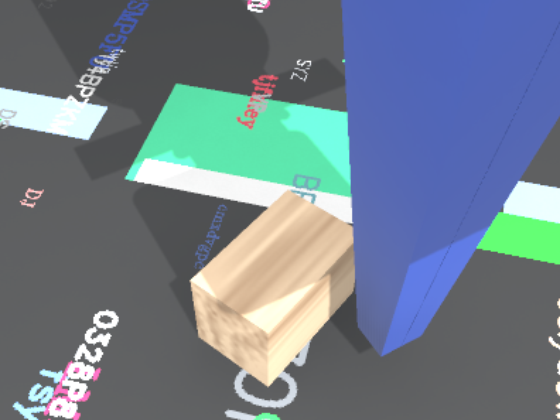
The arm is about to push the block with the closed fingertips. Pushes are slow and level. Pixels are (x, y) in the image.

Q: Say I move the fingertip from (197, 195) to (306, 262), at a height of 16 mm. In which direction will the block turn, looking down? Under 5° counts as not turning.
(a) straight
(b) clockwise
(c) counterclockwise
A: b
